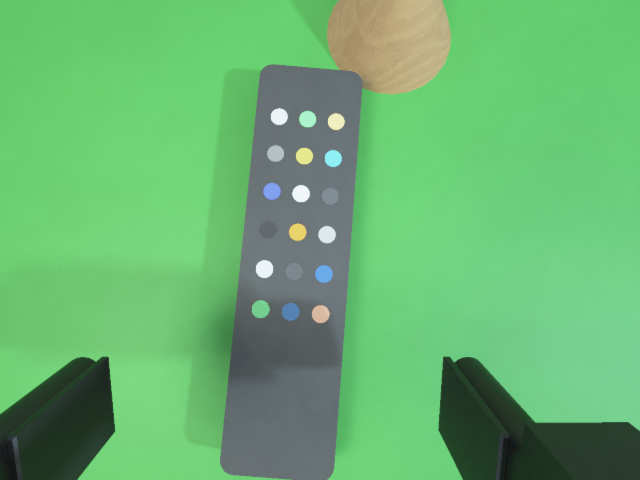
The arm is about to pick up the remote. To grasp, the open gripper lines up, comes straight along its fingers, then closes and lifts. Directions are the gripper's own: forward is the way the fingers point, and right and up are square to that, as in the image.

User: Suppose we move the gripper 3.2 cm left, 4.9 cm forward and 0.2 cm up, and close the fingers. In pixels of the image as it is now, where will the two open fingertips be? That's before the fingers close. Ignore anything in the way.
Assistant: (98, 322) and (325, 323)

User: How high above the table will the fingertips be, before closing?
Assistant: 0.9 cm

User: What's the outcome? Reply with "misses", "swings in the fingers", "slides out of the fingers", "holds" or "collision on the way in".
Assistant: collision on the way in
